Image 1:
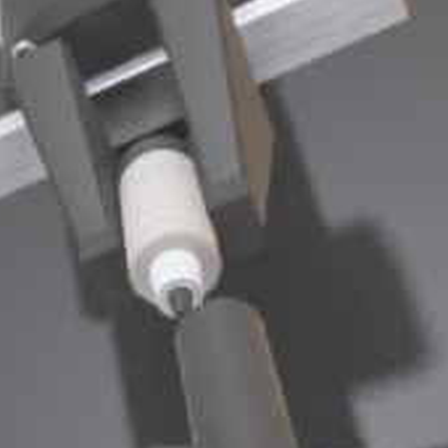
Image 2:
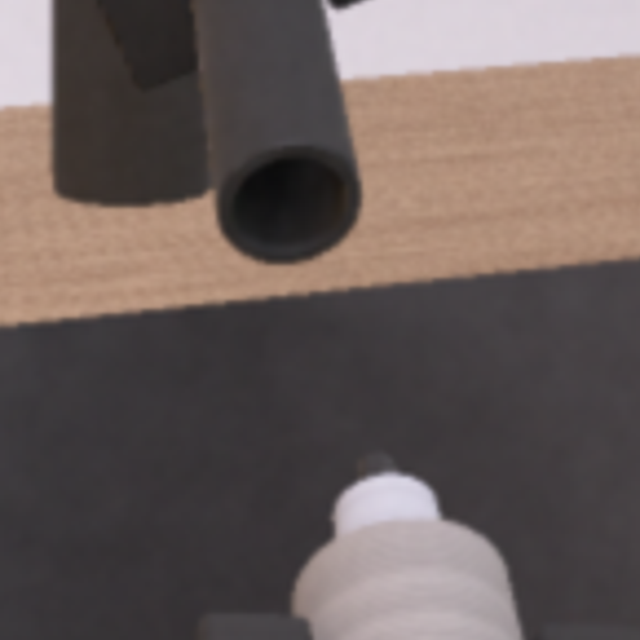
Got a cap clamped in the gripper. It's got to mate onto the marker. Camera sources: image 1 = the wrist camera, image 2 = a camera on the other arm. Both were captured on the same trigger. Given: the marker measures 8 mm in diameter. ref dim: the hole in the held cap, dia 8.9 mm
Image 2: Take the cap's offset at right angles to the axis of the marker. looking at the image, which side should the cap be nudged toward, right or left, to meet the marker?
right
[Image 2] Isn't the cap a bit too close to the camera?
Yes
